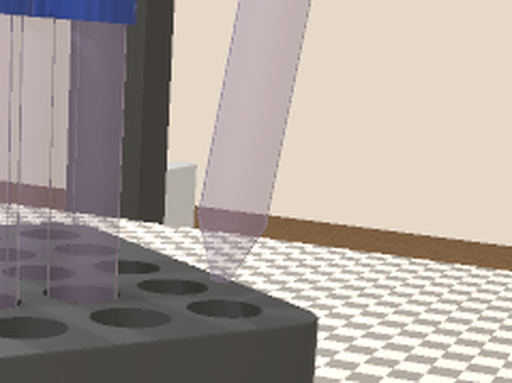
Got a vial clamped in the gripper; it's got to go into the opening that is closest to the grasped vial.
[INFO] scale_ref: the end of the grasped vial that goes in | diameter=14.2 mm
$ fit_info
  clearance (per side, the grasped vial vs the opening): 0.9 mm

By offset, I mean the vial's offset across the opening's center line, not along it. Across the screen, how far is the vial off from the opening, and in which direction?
1.3 mm to the left
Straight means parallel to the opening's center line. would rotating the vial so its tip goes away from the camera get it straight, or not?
yes
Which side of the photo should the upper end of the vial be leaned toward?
The left.
